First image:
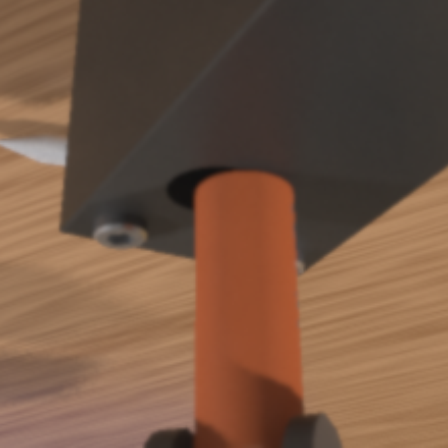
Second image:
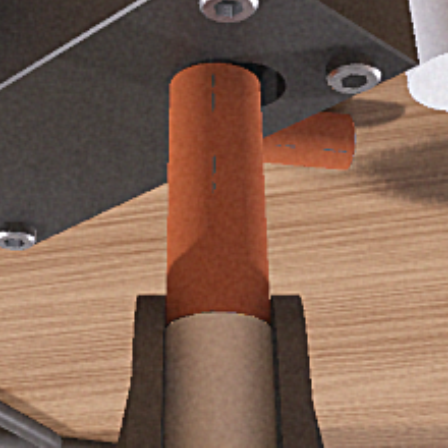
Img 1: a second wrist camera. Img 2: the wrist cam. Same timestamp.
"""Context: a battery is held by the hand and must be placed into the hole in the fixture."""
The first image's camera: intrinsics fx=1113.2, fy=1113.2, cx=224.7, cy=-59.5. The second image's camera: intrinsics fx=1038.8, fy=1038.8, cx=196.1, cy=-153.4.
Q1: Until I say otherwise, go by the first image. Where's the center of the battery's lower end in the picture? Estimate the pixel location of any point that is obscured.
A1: (244, 191)
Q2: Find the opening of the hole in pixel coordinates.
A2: (216, 190)
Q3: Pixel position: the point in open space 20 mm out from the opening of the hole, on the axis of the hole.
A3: (217, 378)
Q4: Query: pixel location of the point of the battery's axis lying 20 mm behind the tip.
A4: (248, 379)
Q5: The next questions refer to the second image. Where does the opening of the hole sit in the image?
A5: (239, 86)
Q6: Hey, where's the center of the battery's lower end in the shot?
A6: (214, 84)
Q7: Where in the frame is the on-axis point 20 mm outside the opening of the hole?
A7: (244, 256)
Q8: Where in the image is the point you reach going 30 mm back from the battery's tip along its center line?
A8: (218, 356)
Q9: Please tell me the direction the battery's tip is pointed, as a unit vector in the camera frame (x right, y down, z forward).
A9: [0.00, -0.73, 0.69]
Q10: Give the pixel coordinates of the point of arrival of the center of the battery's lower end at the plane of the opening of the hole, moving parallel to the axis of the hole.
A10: (214, 82)
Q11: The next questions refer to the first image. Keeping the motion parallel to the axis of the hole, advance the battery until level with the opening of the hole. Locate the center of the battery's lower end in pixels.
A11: (244, 190)
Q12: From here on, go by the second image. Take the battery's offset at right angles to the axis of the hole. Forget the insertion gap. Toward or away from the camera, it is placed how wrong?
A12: Too much toward the camera
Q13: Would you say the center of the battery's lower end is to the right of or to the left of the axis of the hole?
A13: left
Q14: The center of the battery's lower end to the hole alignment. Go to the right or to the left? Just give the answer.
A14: right
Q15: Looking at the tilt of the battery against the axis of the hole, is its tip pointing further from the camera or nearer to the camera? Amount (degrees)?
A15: 0°
